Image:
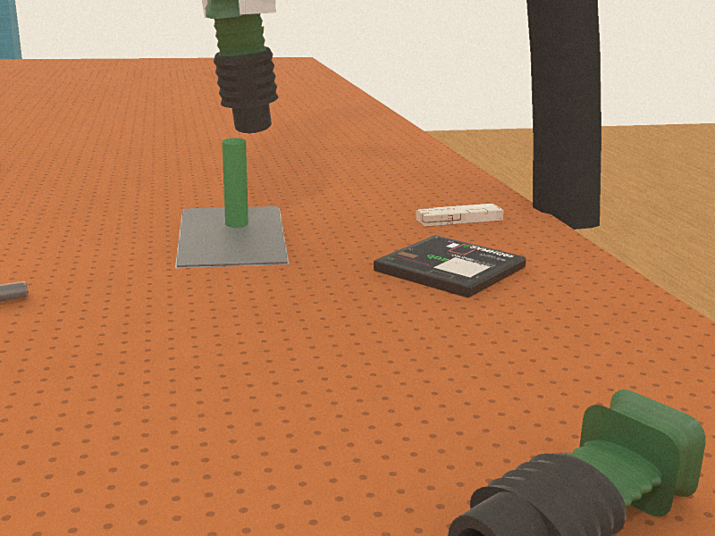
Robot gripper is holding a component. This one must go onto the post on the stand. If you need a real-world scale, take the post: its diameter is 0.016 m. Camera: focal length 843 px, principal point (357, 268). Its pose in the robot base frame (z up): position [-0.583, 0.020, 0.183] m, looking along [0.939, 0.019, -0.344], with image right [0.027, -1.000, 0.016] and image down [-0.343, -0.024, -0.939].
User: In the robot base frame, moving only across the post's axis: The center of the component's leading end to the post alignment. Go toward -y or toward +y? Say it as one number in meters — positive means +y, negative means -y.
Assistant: 0.0119
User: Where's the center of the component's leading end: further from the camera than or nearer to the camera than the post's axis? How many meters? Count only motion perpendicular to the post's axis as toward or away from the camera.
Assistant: Can't tell exactly from this view: somewhere between 0.0010 m nearer and 0.0100 m further. A closer look or another angle would help.
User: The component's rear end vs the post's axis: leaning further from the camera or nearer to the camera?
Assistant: nearer
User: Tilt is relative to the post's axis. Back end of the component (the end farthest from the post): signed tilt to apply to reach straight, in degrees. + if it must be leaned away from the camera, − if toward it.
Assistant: 9°
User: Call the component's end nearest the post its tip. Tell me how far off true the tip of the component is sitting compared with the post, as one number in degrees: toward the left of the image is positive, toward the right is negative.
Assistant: -6°
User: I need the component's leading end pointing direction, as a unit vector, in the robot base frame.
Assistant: [0.25, -0.07, -0.97]
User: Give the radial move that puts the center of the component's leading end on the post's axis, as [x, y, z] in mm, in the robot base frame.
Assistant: [-9.8, 11.9, -0.6]
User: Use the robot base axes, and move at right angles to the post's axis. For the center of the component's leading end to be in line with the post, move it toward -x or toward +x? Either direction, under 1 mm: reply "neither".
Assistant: -x
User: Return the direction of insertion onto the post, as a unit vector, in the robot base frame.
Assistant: [0.07, 0.01, -1.00]
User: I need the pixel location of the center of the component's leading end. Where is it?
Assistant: (253, 125)
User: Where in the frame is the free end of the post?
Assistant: (233, 141)
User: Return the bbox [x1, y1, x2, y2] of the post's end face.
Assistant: [222, 137, 245, 144]
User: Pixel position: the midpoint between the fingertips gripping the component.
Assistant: (239, 15)
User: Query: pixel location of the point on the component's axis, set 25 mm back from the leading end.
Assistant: (248, 90)
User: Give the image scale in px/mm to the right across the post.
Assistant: 1.5
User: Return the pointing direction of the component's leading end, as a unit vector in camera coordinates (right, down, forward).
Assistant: [0.07, 0.82, 0.56]
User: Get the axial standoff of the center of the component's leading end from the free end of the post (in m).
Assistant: 0.0086
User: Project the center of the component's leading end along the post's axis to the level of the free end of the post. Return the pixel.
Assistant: (253, 137)
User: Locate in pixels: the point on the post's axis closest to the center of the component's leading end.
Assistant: (233, 128)
